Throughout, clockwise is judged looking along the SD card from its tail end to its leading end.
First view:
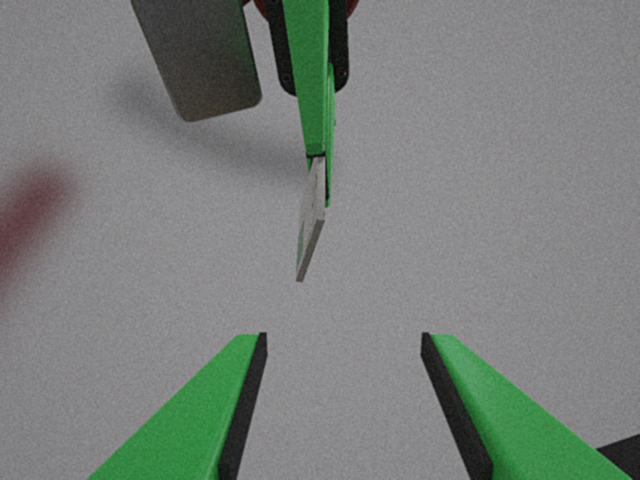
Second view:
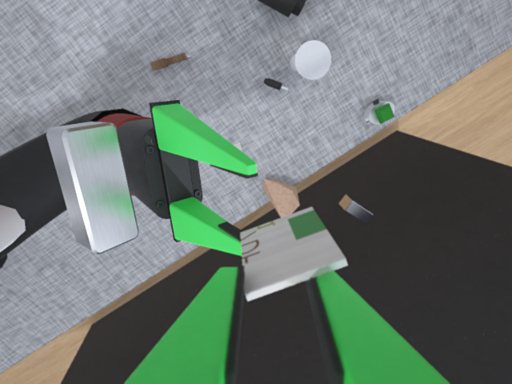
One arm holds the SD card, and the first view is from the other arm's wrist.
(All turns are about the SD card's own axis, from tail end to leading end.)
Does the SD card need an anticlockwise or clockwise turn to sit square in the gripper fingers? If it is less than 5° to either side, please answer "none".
Clockwise
